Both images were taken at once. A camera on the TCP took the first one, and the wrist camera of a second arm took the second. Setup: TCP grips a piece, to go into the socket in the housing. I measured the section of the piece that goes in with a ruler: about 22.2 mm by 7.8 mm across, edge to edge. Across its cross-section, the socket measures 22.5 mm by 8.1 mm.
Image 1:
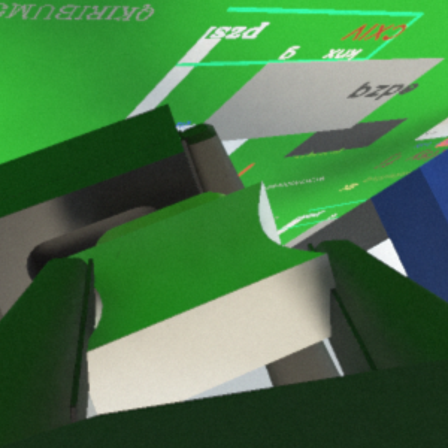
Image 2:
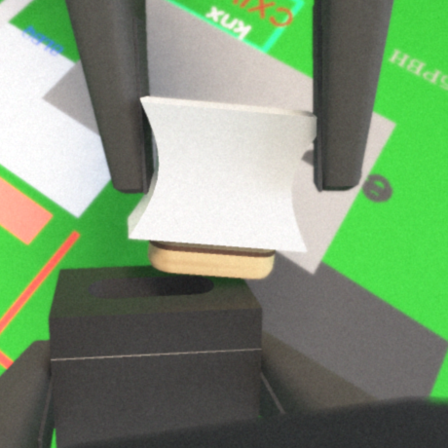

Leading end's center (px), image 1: (165, 232)
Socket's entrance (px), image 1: (98, 248)
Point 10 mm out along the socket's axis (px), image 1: (99, 281)
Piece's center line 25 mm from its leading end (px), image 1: (209, 325)
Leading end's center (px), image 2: (209, 266)
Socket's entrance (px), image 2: (151, 286)
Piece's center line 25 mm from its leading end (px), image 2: (227, 127)
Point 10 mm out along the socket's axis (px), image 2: (150, 232)
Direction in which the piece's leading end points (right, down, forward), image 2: [-0.09, 0.97, 0.22]
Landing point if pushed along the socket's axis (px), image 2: (208, 283)
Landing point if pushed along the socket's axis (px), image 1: (163, 223)

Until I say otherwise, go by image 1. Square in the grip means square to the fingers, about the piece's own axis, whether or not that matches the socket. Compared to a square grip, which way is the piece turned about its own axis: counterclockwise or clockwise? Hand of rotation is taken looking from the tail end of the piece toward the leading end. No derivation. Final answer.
Counterclockwise

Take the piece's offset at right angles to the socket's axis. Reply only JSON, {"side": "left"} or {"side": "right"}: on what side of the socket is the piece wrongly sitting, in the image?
{"side": "right"}

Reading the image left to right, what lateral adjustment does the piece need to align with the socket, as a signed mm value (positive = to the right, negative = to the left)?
-10 mm

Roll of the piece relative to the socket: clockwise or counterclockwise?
Clockwise

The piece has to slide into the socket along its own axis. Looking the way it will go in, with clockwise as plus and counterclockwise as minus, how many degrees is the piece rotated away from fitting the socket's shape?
+1.8°

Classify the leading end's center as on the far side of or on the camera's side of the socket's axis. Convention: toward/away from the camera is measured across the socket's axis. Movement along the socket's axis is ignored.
Camera's side

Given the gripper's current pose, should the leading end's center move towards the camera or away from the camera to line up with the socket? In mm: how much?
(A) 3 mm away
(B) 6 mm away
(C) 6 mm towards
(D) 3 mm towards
A

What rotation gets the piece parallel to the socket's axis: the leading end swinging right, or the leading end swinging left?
Right

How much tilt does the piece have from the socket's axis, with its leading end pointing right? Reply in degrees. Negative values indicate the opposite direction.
-6.7

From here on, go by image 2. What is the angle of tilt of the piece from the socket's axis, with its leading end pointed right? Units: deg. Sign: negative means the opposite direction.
-6.6

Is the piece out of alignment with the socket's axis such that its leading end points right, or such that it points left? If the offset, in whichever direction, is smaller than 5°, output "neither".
Left

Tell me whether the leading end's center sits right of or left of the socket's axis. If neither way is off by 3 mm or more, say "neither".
Right

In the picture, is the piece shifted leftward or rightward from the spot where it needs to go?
It's shifted rightward.
